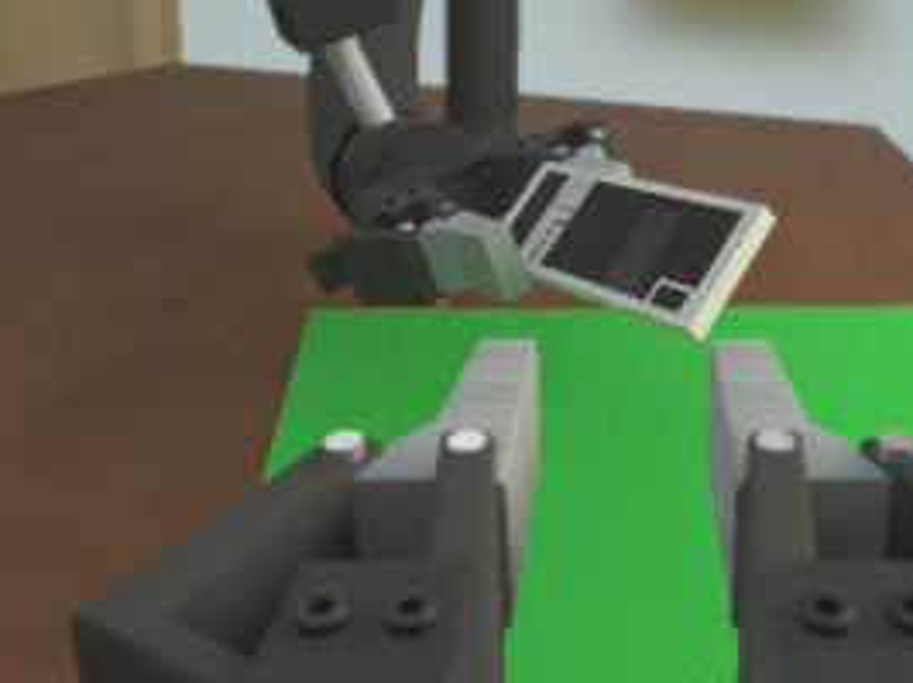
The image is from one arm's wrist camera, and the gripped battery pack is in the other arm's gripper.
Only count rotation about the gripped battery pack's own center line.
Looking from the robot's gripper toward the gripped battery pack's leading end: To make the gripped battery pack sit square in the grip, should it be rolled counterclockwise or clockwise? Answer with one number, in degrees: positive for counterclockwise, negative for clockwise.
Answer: 27
